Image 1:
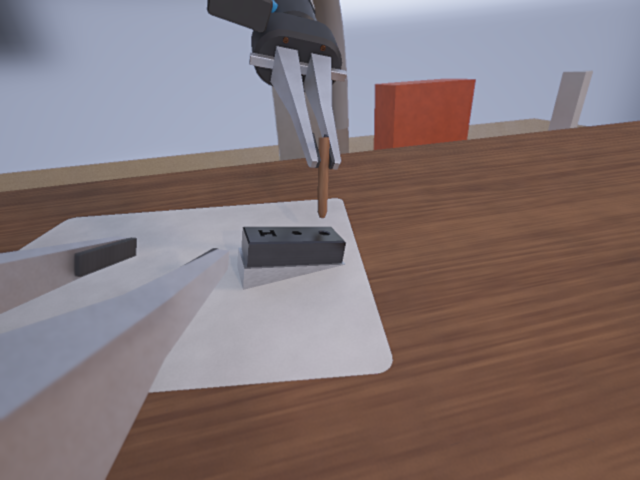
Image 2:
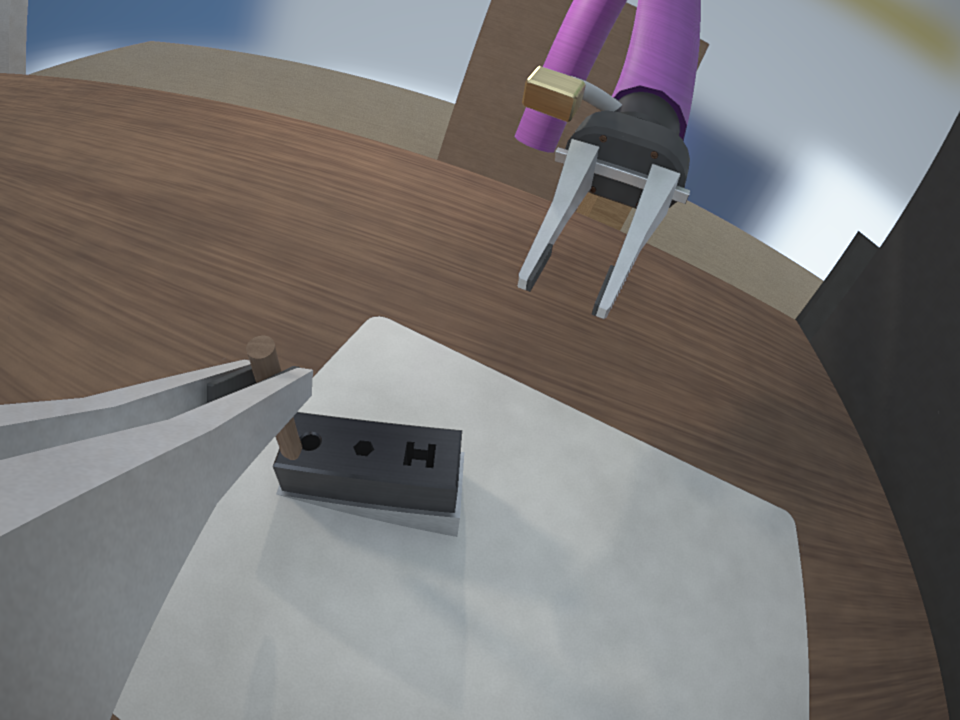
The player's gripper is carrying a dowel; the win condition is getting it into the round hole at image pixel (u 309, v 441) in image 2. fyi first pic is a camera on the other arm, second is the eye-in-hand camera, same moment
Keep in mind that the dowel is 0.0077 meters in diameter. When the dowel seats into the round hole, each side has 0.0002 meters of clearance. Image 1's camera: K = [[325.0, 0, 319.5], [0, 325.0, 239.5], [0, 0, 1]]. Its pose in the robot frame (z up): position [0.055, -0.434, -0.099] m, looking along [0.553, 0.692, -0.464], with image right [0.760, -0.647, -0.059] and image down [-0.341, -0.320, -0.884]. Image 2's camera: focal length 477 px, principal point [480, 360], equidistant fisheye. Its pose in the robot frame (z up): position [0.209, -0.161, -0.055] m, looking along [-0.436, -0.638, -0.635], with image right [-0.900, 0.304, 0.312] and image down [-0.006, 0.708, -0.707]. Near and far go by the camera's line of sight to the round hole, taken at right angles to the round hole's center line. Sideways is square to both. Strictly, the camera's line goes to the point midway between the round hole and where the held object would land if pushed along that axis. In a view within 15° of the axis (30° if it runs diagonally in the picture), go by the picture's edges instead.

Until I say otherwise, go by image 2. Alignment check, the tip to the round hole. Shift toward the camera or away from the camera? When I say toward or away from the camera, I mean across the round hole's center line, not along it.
away
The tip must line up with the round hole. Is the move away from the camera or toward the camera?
away
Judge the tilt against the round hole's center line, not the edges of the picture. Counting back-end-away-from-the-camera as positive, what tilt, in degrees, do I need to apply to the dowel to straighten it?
9.6 degrees
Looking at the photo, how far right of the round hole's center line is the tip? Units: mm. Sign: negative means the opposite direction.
-7
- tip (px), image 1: [322, 217]
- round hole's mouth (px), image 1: [324, 232]
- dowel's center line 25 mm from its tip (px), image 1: [322, 184]
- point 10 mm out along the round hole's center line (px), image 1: [326, 220]
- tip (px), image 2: [293, 454]
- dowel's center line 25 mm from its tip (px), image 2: [280, 417]
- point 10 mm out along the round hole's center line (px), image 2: [305, 424]
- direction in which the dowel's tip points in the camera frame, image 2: [-0.17, 0.63, 0.76]
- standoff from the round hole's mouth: 7 mm
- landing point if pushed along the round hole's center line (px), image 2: [296, 466]
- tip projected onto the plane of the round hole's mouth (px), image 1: [320, 226]
